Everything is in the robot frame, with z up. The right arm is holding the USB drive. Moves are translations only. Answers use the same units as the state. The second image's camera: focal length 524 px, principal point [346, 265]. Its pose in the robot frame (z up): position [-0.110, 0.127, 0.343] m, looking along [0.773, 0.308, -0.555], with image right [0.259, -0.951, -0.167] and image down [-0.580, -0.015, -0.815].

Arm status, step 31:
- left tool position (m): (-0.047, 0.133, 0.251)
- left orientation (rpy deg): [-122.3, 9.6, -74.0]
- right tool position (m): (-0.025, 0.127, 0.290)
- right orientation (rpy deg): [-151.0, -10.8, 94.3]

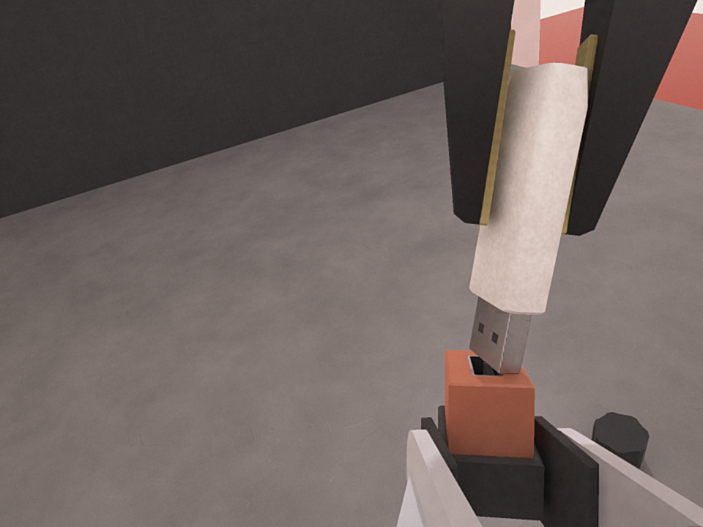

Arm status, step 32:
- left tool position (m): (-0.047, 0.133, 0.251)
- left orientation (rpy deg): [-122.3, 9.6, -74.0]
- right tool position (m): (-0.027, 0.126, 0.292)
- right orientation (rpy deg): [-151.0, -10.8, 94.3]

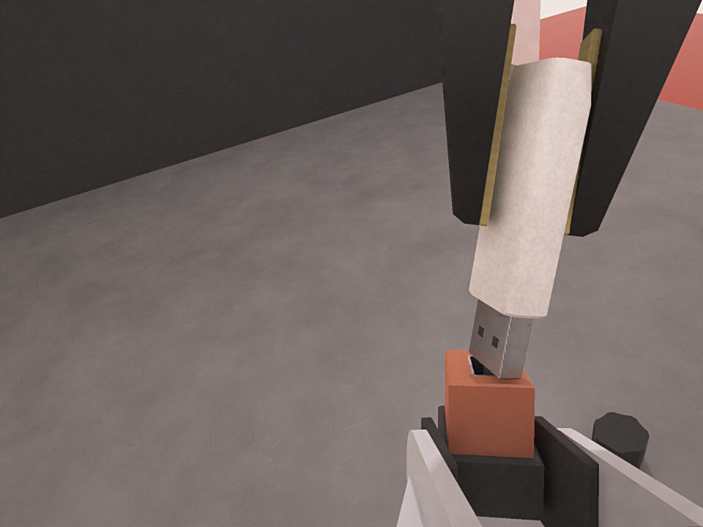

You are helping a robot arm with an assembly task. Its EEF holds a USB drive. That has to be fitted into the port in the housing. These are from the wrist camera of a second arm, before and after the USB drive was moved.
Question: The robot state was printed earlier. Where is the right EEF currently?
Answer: (-0.027, 0.126, 0.292)
